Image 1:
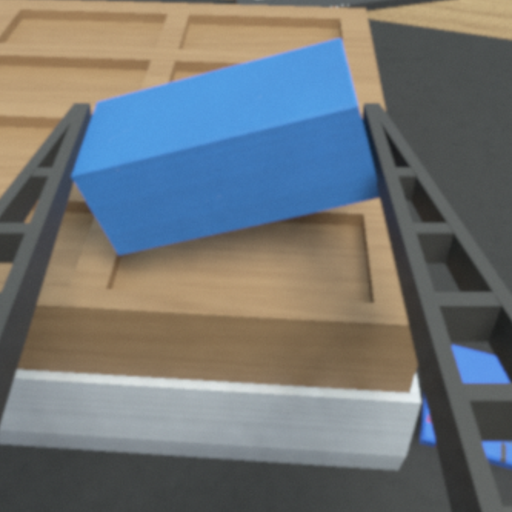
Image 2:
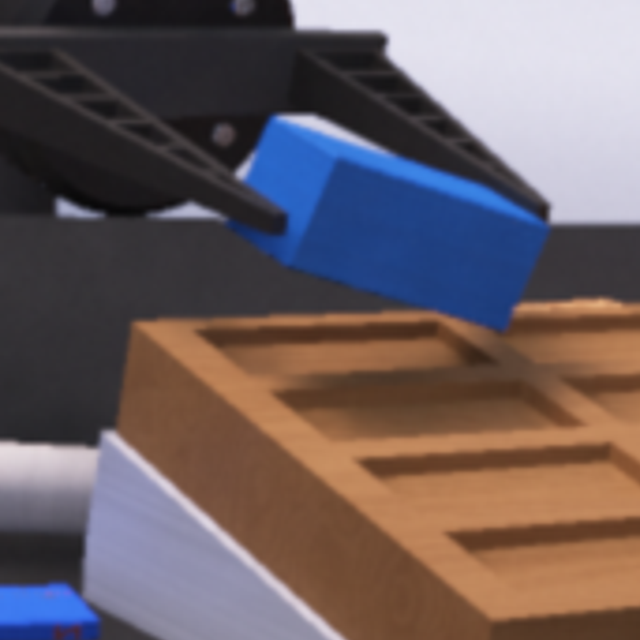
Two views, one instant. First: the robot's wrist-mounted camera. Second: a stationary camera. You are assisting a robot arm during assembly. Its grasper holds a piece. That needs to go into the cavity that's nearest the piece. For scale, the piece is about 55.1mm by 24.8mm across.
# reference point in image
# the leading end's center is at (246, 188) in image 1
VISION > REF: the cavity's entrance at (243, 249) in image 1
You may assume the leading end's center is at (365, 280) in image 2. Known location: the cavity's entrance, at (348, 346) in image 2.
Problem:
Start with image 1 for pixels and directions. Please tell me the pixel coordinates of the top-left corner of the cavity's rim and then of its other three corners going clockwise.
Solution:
(131, 203), (363, 214), (374, 303), (106, 288)

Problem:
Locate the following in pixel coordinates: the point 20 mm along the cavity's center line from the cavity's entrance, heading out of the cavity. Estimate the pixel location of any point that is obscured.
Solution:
(242, 182)

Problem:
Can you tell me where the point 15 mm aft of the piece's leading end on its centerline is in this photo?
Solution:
(224, 135)

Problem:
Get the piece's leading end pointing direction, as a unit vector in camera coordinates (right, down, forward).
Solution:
[0.29, 0.79, 0.54]

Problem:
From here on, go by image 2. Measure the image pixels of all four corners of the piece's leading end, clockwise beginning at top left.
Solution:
(227, 227), (436, 291), (500, 332), (288, 268)

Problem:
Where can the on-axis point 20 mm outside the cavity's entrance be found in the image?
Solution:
(363, 251)

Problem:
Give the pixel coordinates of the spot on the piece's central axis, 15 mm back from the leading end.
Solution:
(396, 211)

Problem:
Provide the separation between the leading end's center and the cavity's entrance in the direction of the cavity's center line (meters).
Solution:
0.015 m

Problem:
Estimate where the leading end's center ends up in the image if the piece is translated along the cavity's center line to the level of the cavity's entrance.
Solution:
(354, 353)

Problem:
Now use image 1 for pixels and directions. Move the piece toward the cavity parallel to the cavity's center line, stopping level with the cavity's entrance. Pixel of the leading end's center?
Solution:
(246, 237)

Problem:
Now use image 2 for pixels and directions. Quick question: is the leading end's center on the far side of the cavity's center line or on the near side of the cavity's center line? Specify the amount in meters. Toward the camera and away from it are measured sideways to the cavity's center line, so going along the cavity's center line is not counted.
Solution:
near side, 0.003 m

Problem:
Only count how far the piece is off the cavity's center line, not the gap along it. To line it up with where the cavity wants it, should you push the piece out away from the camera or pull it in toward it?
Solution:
Push out

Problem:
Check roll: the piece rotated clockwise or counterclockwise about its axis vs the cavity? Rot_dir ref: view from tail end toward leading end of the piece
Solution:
counterclockwise

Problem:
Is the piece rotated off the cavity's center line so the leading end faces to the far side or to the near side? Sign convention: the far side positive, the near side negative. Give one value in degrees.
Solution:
-9

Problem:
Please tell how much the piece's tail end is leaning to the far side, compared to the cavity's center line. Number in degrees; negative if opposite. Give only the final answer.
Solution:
9

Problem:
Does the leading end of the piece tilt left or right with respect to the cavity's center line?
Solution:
left

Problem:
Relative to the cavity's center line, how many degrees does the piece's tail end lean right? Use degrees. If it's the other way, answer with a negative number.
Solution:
14

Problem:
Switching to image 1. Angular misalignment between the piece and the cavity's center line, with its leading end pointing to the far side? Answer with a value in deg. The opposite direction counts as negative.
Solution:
-1

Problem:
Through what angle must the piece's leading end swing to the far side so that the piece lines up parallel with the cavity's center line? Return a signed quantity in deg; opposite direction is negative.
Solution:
1
